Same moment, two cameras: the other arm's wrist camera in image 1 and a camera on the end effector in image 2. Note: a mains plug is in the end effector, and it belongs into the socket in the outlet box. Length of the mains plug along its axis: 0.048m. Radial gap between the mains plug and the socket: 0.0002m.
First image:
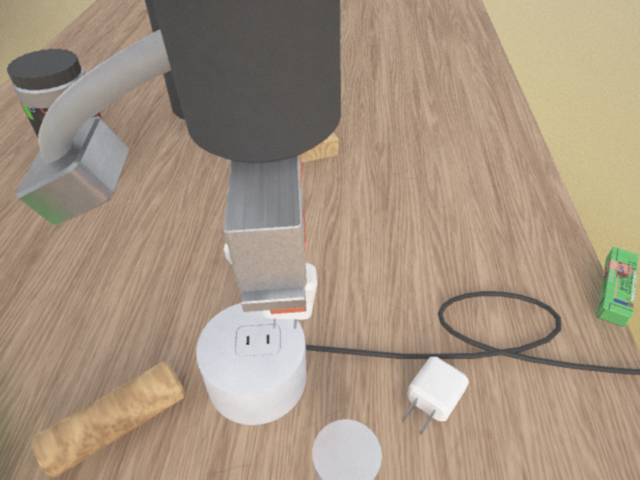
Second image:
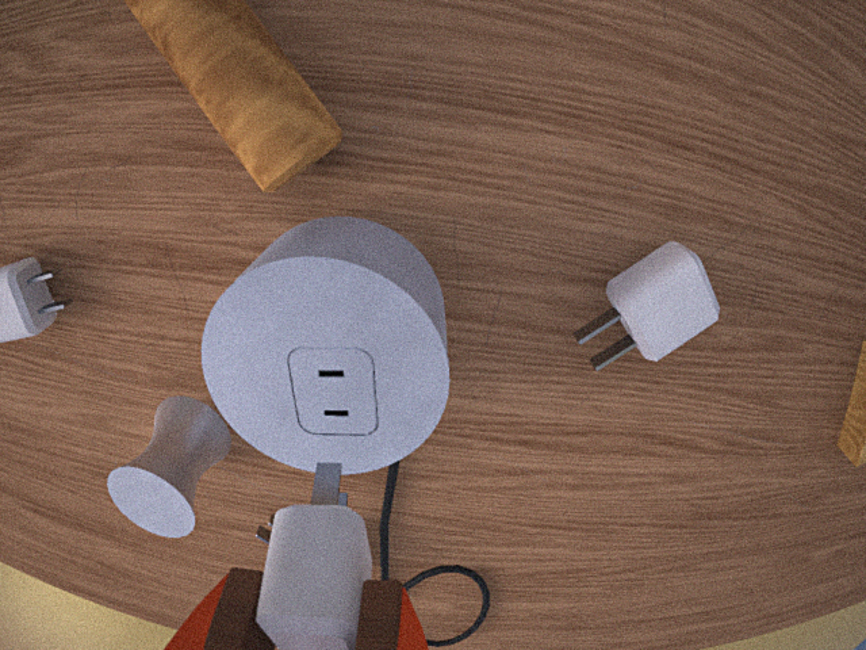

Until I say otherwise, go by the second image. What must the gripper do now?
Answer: Swing the mains plug's rear end 4.2° left and 6.6° toward the camera, pivoting on its tip. Shift the mains plug 5.3 mm left and 16.7 mm toward the camera. Then guide it straight in.

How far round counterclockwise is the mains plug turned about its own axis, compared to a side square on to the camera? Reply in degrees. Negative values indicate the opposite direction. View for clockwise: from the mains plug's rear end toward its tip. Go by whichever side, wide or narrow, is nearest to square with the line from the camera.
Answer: 12.5

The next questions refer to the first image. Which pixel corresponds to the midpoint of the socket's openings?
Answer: (257,339)

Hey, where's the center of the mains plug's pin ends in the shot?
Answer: (284,325)

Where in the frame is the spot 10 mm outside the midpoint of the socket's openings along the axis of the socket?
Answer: (256,330)

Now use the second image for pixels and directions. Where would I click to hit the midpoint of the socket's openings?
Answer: (333,394)

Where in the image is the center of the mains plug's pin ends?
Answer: (333,479)

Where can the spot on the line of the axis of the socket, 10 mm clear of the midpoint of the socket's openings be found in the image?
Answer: (327,416)

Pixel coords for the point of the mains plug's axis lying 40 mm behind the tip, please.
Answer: (317,620)

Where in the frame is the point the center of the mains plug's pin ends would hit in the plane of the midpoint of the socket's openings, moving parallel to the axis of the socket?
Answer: (340,444)

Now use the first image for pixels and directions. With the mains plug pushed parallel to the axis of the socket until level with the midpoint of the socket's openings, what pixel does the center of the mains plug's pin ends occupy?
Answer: (285,338)

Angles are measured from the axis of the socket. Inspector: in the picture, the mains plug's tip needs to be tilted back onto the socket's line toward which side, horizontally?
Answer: Right

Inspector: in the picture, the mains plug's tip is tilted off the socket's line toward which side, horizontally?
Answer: Left
